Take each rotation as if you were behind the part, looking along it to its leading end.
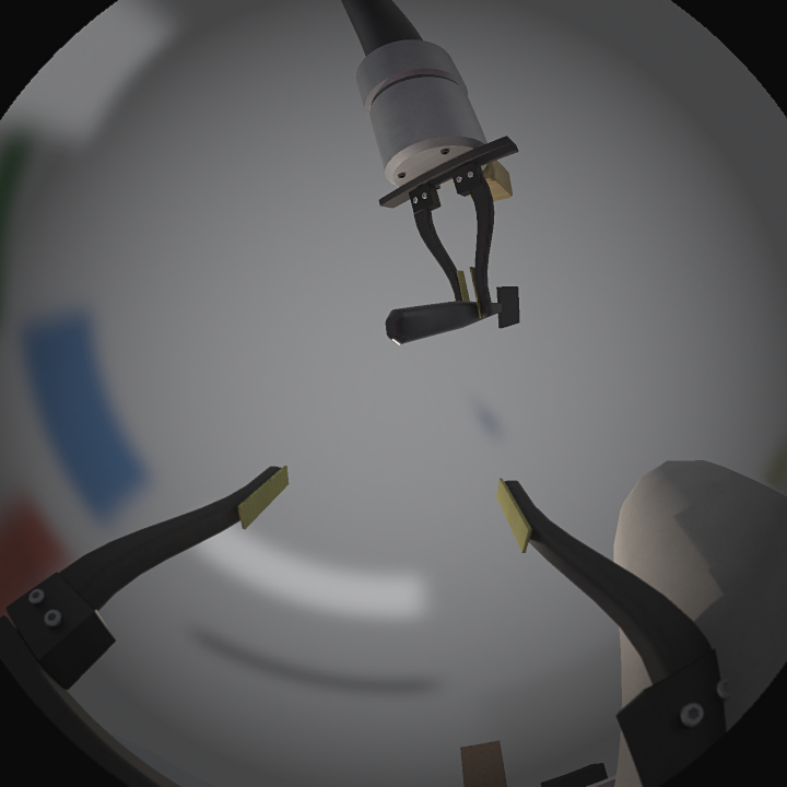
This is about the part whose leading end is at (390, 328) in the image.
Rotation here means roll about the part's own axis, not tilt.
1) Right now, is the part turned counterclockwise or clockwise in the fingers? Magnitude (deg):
counterclockwise, 8°
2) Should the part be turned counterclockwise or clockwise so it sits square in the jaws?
clockwise
